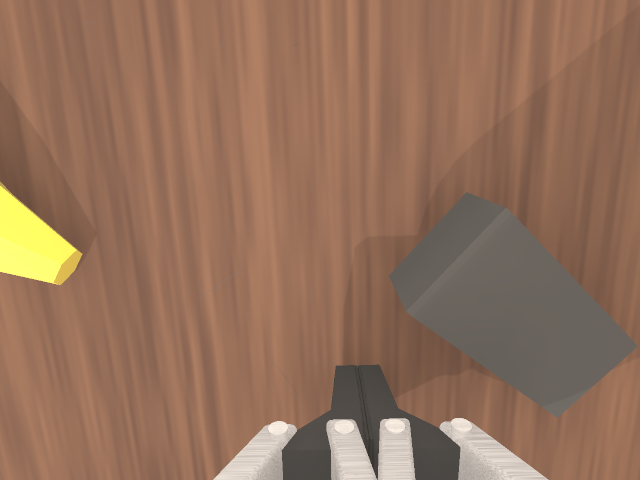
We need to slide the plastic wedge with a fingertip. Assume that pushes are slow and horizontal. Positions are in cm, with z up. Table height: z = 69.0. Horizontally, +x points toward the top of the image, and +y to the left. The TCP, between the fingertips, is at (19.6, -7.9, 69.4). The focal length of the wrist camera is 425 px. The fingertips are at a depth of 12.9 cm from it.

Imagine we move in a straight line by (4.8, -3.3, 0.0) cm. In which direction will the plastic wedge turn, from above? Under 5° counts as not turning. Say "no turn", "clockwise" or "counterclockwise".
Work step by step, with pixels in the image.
The push goes from (357, 391) to (478, 239).
In the image, it goes mostly up.
The center of mass is at (502, 301). Projected to the push's height, it's at (495, 295).
The push's line passes left of the center of mass.
Pushing up, left of the center of mass, turns it clockwise.
Answer: clockwise

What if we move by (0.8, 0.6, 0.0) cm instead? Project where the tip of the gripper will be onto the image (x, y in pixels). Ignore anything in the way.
(338, 369)

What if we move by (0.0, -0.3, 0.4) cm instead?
(369, 400)
